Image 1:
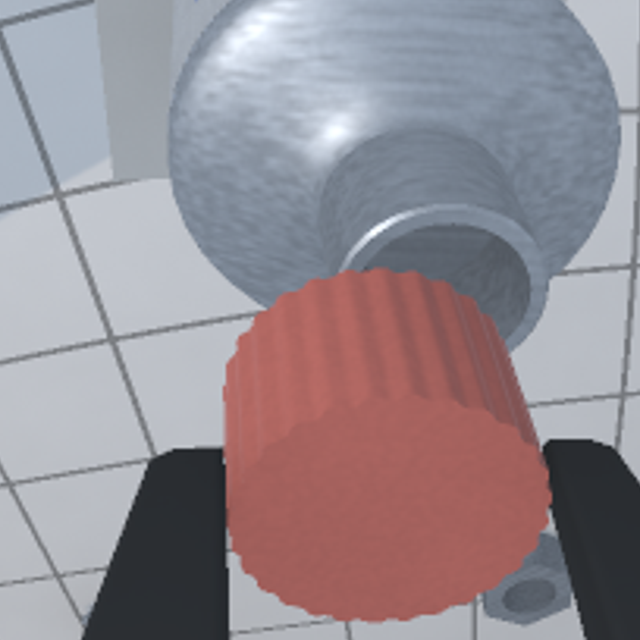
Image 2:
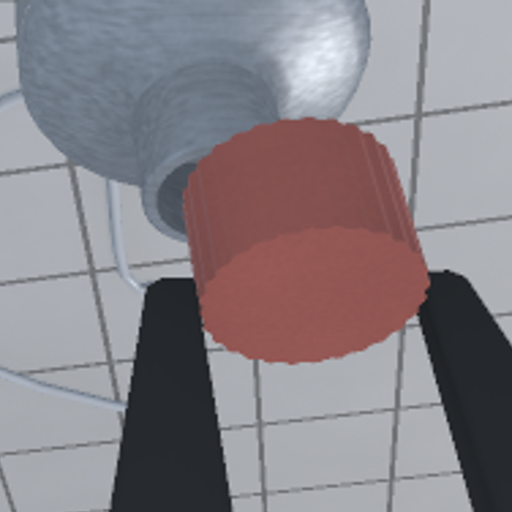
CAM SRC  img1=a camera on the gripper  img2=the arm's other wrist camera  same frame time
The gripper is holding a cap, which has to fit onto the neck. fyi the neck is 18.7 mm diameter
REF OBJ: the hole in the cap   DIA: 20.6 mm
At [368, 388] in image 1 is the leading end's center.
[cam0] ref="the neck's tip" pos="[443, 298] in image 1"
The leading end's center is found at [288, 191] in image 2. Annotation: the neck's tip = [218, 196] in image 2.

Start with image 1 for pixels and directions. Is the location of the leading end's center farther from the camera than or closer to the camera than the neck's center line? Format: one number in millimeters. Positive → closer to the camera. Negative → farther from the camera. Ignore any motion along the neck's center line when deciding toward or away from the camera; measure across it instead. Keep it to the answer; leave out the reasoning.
-3.9
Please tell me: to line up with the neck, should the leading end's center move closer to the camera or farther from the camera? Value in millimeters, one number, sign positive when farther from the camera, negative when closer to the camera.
-3.9
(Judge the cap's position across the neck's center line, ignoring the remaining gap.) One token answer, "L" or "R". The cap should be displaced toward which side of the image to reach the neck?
R
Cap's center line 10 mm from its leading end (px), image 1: [383, 470]
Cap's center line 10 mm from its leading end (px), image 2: [303, 259]
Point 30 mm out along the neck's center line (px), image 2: [259, 404]
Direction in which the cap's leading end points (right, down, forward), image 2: [-0.02, -0.73, 0.68]
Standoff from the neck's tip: 4.9 mm
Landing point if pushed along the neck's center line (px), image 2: [280, 161]
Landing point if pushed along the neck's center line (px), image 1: [361, 352]
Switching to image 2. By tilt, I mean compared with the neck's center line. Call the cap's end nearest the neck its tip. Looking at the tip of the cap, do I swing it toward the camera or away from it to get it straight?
Away
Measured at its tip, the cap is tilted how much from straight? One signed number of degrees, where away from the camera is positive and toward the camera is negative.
-2°
